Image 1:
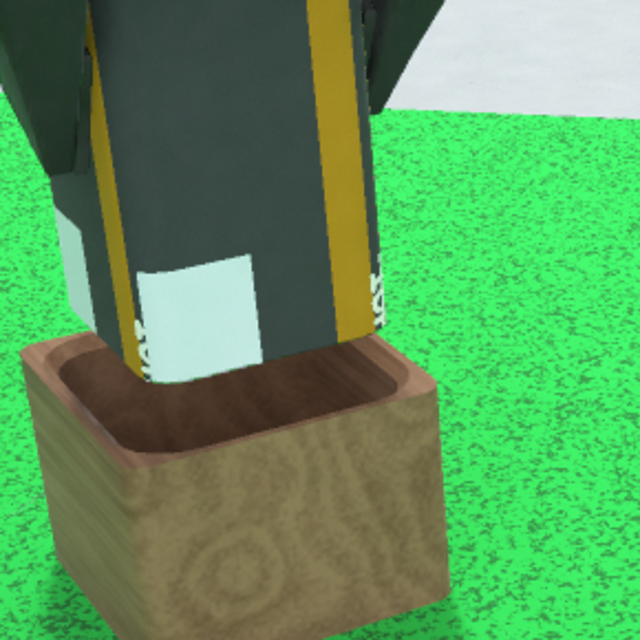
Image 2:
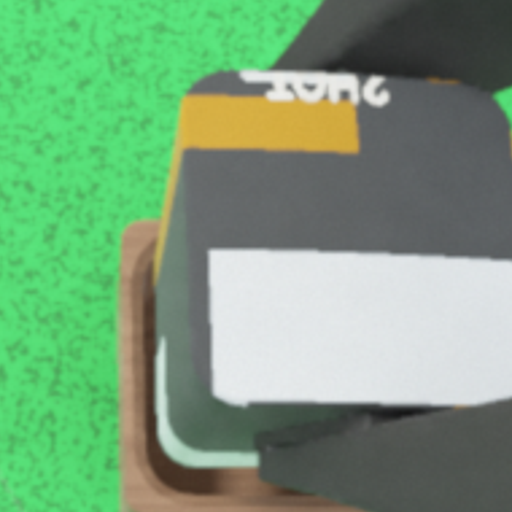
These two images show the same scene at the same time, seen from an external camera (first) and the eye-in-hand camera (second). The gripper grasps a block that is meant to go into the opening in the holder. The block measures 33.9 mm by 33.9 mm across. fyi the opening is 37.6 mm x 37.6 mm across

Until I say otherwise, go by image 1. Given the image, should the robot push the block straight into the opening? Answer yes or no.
Yes. It's lined up and straight, so push it straight in.
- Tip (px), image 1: (227, 315)
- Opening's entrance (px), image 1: (225, 367)
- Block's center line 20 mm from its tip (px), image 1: (209, 171)
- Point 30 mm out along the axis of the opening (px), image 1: (199, 152)
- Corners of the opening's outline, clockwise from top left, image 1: (41, 350), (297, 290), (415, 384), (140, 457)
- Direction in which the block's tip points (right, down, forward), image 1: [-0.01, 0.87, 0.50]
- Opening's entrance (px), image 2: (273, 364)
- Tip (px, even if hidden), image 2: (278, 345)
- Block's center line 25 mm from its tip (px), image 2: (312, 299)
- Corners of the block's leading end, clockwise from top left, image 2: (156, 230), (385, 236), (397, 465), (162, 463)
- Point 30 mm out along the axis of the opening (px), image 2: (313, 314)
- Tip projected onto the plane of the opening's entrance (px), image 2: (270, 356)
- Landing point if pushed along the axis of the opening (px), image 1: (233, 363)
